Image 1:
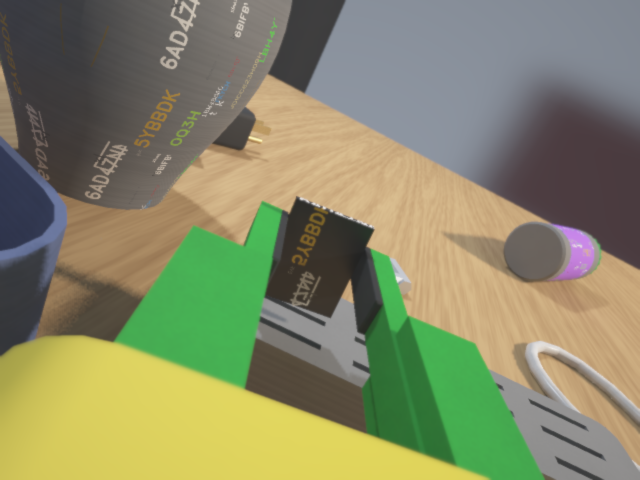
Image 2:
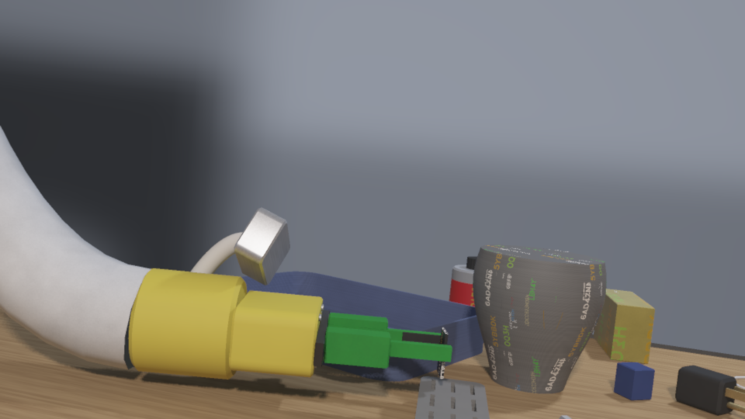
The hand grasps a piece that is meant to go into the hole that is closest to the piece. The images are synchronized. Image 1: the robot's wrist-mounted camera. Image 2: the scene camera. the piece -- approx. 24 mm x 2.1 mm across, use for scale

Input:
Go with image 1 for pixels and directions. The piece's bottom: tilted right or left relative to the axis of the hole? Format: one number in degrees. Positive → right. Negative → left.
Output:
3
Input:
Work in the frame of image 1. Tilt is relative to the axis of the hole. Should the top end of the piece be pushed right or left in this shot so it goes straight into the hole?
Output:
Right.
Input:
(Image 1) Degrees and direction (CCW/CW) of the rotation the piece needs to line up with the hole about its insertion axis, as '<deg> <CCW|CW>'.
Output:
7 CW
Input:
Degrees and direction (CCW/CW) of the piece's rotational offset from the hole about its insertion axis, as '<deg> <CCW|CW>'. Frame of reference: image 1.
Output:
7 CCW
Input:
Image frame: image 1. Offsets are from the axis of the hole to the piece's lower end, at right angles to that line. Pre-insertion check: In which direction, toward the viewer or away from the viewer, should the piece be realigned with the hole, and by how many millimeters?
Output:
Toward the viewer, 4 mm
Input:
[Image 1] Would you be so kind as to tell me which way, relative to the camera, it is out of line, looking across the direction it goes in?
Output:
Away from the camera
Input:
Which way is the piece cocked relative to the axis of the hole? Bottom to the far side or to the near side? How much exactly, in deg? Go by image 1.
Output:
0°
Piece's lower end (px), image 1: (294, 304)
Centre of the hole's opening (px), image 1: (284, 330)
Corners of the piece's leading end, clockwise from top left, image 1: (257, 289), (330, 315), (330, 318), (256, 292)
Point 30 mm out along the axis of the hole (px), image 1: (326, 248)
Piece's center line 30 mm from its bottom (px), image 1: (333, 218)
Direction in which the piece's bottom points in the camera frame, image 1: [-0.39, 0.85, 0.35]
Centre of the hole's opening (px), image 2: (433, 384)
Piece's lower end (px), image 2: (439, 374)
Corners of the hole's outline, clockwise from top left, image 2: (431, 379), (435, 379), (435, 390), (430, 389)
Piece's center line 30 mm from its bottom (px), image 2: (444, 333)
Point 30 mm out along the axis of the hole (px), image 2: (437, 343)
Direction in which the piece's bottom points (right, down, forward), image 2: [-0.11, 0.99, 0.03]
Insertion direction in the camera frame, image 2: [-0.10, 0.99, 0.07]
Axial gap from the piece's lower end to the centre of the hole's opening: 8 mm
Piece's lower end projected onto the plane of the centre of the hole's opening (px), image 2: (438, 385)
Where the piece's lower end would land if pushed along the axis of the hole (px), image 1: (284, 323)
